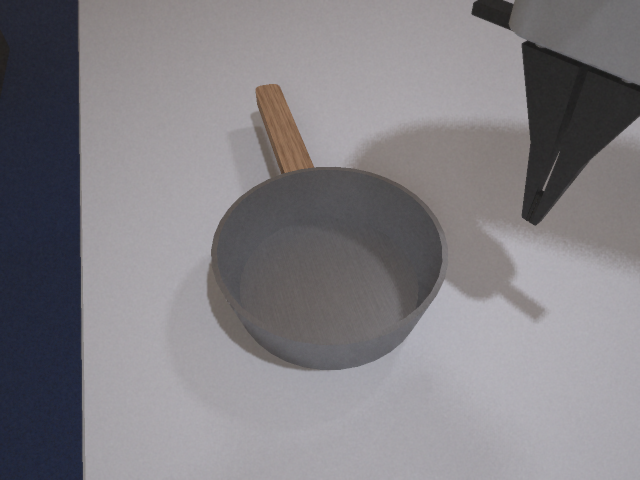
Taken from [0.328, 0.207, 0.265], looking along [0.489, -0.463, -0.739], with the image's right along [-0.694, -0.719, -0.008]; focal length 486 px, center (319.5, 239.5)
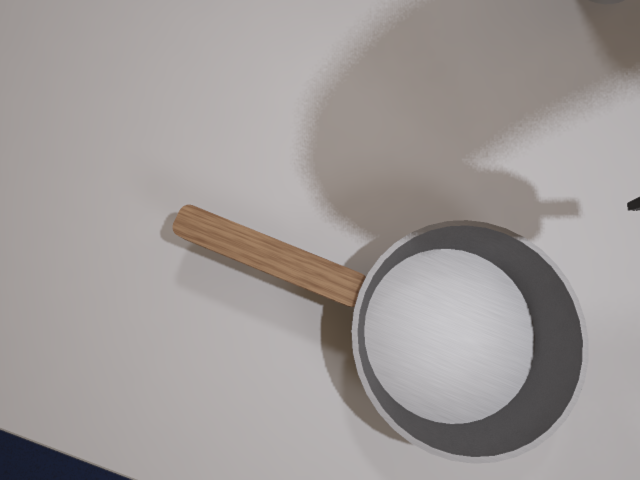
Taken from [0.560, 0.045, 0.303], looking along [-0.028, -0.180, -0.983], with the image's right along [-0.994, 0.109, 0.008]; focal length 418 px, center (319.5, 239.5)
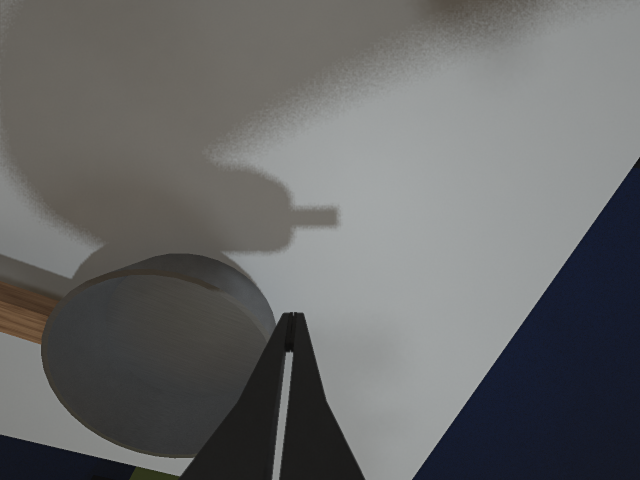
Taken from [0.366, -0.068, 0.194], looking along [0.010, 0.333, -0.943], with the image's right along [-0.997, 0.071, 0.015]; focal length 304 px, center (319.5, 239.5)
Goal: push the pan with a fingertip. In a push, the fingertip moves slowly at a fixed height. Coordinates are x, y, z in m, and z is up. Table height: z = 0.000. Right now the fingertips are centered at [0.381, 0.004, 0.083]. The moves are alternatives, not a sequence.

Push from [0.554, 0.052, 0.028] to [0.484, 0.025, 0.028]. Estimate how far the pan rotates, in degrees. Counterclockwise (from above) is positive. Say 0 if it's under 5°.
-31

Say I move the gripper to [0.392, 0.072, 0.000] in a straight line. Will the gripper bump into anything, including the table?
Yes.

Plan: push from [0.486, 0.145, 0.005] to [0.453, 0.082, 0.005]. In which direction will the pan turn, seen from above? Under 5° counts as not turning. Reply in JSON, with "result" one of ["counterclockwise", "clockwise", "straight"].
{"result": "counterclockwise"}

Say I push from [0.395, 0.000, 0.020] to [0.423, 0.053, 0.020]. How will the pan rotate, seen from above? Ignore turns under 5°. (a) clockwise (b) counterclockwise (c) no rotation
a

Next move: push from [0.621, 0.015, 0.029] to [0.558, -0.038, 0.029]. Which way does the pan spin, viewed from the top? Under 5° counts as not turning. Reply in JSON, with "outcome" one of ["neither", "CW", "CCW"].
{"outcome": "CW"}
